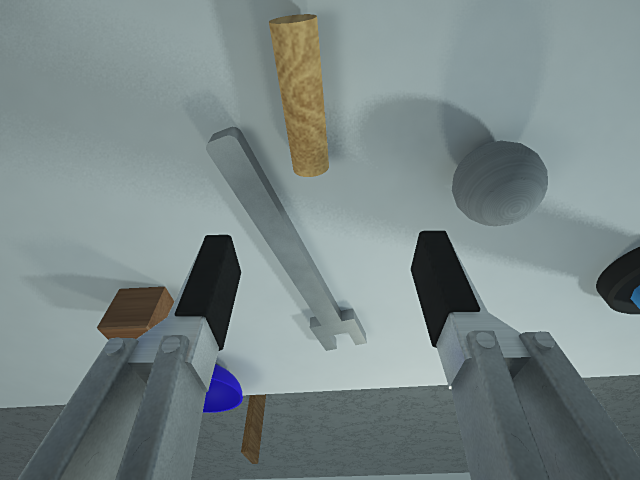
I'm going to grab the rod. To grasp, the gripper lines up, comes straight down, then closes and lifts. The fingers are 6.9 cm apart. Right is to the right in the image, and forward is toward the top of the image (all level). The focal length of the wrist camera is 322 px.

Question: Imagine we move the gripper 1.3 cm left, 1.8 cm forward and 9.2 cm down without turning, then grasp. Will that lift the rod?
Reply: No
